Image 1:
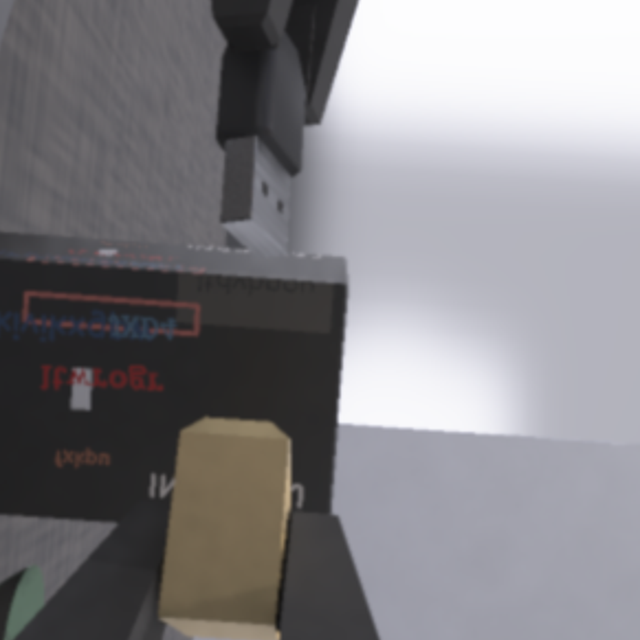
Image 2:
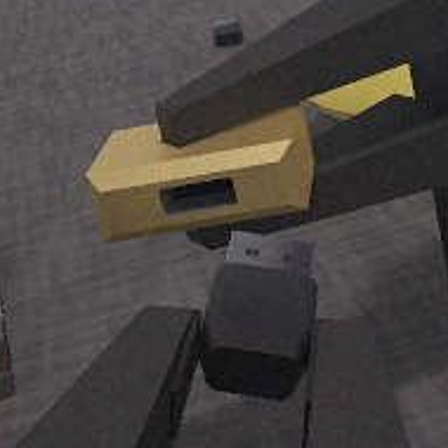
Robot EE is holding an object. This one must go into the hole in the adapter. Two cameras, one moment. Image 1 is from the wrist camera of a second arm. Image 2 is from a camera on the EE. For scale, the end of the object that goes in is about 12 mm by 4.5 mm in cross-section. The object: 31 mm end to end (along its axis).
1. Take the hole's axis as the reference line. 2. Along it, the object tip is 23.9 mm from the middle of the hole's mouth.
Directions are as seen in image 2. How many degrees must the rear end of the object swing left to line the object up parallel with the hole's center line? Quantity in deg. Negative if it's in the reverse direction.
1
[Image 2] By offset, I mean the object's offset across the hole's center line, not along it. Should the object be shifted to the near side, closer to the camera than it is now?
No
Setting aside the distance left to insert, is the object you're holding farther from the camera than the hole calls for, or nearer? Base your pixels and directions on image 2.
Nearer
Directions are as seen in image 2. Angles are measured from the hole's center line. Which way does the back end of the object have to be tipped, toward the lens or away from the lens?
Toward the lens
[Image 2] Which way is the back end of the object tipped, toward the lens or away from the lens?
Away from the lens
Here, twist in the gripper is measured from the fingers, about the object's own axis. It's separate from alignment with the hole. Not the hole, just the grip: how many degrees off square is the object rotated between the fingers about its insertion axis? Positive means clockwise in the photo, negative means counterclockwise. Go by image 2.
6°
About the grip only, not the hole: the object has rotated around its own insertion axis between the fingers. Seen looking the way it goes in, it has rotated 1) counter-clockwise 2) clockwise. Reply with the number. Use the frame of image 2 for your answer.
2
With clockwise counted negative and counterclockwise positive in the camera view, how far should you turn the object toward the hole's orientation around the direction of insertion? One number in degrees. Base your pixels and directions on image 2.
+21°
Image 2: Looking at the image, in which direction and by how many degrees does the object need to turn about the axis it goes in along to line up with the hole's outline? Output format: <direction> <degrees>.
counterclockwise 21
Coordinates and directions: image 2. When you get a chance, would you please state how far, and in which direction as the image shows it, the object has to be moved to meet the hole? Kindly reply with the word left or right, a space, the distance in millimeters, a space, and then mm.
left 13.1 mm
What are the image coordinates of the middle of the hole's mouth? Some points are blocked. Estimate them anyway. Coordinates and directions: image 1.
[244, 447]
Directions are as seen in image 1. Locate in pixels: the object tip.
[254, 239]
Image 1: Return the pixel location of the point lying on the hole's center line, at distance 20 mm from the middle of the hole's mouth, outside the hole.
[258, 307]
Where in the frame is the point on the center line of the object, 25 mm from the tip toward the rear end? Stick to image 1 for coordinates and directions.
[264, 74]
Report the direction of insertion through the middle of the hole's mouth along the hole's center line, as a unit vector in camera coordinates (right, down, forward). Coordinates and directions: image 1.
[-0.07, 0.93, -0.37]
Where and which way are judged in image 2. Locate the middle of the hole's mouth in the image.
[198, 196]
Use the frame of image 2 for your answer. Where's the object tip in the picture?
[271, 249]
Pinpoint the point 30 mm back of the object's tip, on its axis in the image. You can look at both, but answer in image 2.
[251, 370]
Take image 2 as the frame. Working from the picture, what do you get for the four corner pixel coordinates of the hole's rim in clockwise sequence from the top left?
[158, 189], [231, 176], [238, 204], [165, 216]
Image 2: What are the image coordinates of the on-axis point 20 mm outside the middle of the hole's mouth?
[177, 251]
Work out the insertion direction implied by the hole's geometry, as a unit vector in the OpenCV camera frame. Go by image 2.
[0.01, -0.29, 0.96]
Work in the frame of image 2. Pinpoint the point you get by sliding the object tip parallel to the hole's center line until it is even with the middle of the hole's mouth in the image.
[284, 184]
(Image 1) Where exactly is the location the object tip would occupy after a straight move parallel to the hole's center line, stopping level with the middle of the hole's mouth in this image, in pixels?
[235, 420]
